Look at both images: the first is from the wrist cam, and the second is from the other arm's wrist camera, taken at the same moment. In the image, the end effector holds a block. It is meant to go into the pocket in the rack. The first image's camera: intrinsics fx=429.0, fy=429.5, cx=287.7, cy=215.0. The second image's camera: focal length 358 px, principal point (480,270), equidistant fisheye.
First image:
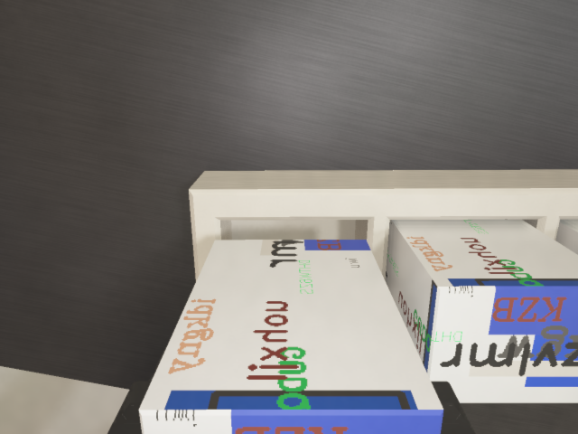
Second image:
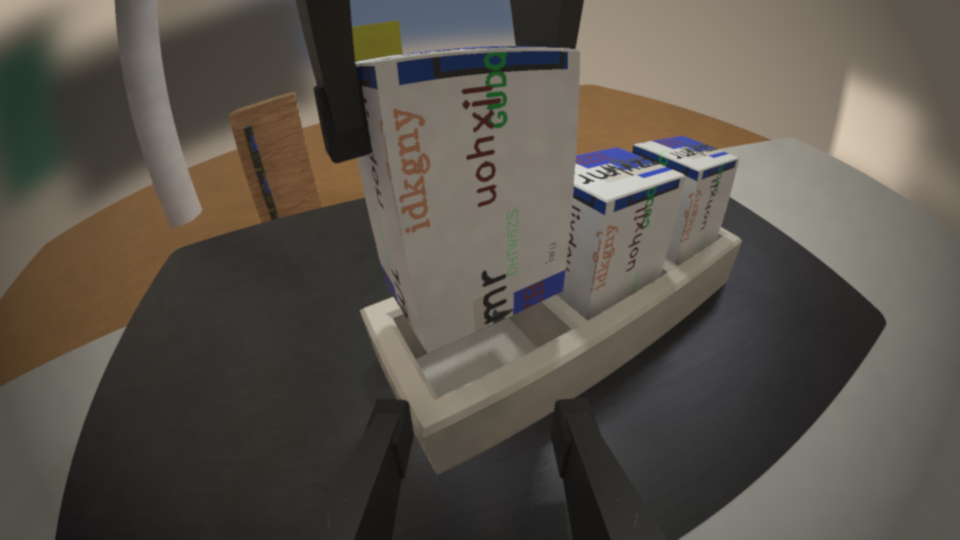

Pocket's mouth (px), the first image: (294,274)
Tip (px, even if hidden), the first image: (290,290)
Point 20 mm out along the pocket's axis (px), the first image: (294,299)
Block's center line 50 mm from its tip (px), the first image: (290,384)
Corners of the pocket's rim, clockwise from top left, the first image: (219,221), (368,221), (362,323), (225,323)
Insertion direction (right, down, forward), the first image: [0.00, -0.32, 0.95]
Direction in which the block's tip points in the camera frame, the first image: [0.00, -0.32, 0.95]
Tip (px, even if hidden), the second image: (471,289)
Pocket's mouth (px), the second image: (478,321)
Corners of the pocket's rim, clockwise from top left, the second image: (391,314), (508,268), (572,325), (437,394)
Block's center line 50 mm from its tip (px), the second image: (460,155)
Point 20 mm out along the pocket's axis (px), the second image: (476,281)
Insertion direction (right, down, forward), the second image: [0.05, 0.80, 0.60]
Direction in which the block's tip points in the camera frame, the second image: [0.05, 0.80, 0.60]
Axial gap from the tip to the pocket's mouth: 16 mm
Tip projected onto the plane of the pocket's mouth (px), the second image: (473,320)
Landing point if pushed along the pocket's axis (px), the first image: (290,271)
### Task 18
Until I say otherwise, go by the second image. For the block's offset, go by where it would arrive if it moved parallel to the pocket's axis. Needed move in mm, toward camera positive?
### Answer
1 mm
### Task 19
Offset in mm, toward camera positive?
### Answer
-1 mm
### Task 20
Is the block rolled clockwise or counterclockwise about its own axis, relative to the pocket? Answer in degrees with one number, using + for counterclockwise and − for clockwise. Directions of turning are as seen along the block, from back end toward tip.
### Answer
0
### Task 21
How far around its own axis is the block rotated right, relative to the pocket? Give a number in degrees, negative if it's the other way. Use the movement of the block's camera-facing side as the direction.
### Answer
0
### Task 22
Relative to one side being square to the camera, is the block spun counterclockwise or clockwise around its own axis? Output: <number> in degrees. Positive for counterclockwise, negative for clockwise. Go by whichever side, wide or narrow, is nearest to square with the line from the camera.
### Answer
26
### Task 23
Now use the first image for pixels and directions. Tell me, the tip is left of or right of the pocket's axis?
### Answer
Left
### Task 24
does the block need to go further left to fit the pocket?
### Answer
no
